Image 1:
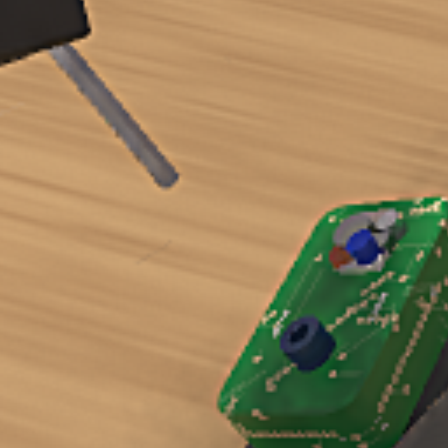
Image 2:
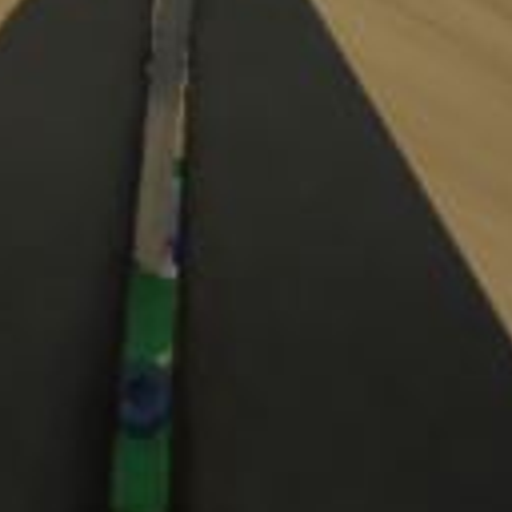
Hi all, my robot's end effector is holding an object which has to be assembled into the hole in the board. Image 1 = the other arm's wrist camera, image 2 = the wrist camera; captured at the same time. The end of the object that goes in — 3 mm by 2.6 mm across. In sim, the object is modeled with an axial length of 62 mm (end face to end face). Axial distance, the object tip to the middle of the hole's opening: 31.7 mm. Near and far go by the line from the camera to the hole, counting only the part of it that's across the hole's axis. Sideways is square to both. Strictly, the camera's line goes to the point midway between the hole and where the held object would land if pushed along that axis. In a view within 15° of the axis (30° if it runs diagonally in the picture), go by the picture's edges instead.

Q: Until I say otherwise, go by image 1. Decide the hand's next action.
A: Turn the object 11 degrees clockwise, as seen from its back end. Then slide it straight in.
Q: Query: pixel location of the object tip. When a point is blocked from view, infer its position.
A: (170, 182)
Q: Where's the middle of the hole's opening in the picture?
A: (298, 333)
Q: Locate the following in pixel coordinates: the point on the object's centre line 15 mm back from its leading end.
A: (105, 103)
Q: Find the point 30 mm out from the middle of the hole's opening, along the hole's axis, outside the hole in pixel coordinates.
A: (178, 192)
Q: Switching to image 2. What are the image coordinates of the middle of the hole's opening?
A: (140, 390)
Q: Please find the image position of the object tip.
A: (147, 250)
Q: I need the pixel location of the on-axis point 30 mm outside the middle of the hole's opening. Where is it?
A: (148, 263)
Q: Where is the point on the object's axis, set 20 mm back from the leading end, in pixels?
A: (159, 144)
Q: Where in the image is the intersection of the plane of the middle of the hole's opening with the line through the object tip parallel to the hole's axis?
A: (139, 386)
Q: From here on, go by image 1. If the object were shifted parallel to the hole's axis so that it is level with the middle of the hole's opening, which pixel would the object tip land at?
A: (298, 331)
